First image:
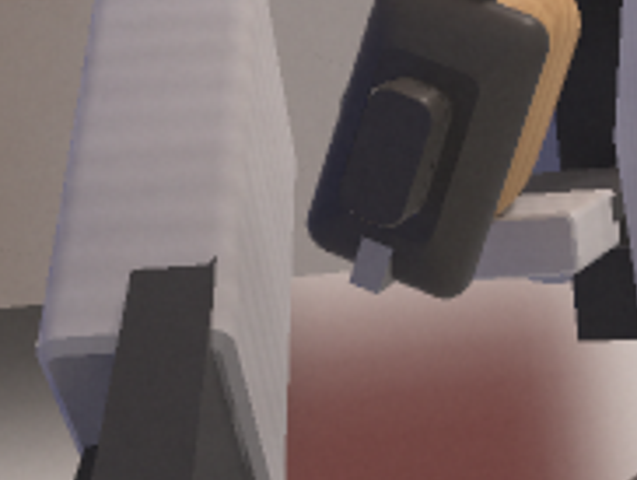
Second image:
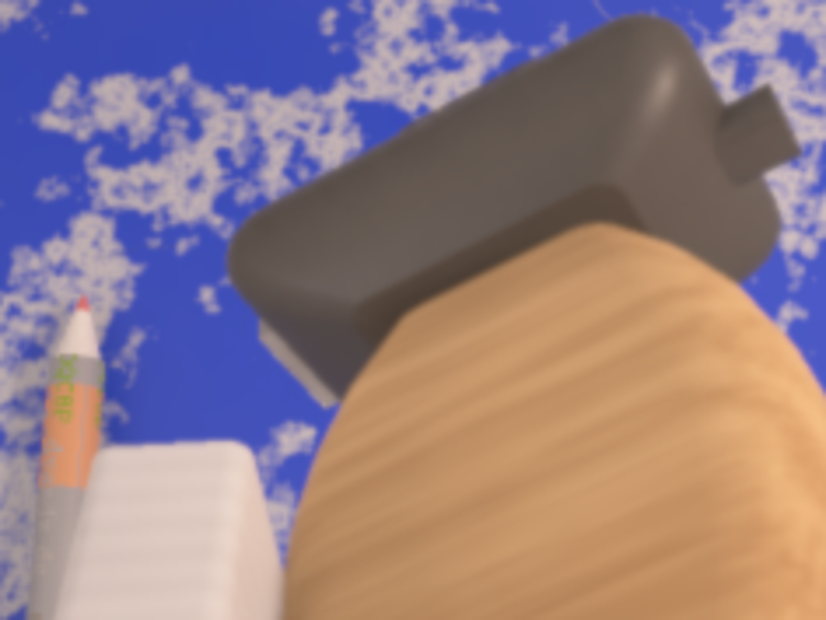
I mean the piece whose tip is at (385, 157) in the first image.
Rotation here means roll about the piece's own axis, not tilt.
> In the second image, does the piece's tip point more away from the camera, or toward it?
away
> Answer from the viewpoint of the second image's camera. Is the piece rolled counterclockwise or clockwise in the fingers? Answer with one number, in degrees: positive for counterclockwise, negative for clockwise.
26
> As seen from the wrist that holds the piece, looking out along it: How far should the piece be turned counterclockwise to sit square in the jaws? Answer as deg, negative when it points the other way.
-26
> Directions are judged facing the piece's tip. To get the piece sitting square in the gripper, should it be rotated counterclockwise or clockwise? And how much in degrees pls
counterclockwise, 26°
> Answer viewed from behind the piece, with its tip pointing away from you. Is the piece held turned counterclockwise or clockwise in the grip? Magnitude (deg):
counterclockwise, 26°
